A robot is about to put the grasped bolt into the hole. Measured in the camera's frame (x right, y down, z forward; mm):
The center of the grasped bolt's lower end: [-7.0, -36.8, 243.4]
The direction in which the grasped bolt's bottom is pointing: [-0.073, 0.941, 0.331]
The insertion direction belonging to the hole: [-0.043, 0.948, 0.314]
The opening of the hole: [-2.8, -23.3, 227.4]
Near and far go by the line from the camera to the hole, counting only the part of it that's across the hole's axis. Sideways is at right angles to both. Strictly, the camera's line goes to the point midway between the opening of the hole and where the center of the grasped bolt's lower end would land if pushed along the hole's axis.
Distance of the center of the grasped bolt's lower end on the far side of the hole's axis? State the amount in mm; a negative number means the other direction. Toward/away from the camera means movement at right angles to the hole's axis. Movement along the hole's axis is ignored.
+19.4
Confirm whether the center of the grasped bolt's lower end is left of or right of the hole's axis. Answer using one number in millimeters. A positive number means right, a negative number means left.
-4.3
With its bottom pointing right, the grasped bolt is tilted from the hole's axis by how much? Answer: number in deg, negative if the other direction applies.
-2
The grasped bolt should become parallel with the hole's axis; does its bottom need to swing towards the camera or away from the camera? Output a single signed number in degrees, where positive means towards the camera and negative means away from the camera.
+1
